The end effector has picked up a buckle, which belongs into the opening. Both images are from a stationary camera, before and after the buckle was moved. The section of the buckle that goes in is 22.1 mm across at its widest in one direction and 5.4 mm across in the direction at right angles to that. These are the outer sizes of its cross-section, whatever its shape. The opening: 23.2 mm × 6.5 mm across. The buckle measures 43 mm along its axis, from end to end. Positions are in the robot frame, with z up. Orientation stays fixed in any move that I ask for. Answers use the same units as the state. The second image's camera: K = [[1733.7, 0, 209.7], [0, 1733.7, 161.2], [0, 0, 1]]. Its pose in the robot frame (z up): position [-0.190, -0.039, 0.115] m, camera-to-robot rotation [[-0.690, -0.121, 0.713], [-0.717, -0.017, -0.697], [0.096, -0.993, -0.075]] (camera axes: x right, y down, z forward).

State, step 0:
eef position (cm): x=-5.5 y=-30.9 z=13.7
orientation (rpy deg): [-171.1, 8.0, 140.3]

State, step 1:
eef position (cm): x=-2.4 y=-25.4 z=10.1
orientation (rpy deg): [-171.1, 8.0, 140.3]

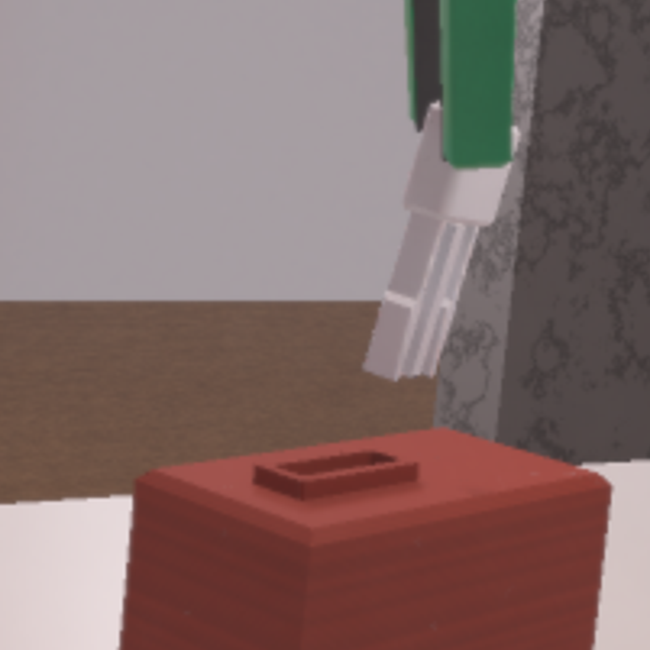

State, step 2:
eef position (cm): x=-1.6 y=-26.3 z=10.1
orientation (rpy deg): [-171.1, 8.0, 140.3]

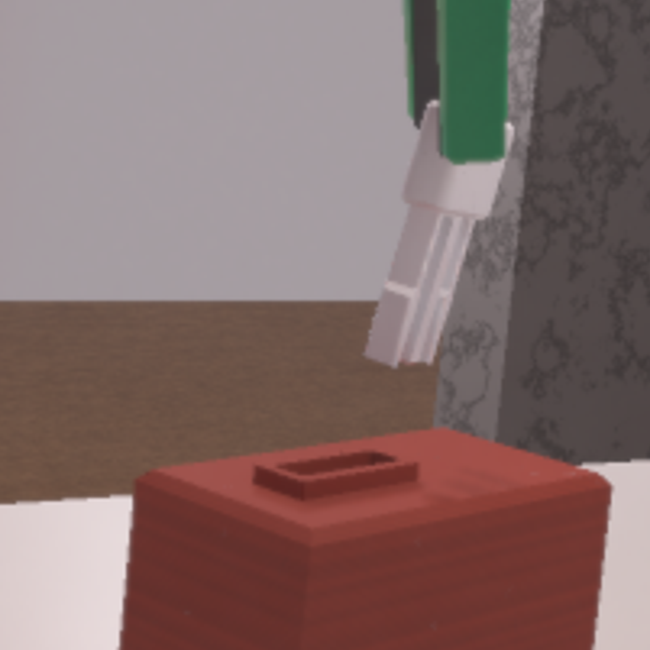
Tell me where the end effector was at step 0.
x=-5.5 y=-30.9 z=13.7

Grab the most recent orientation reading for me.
[-171.1, 8.0, 140.3]
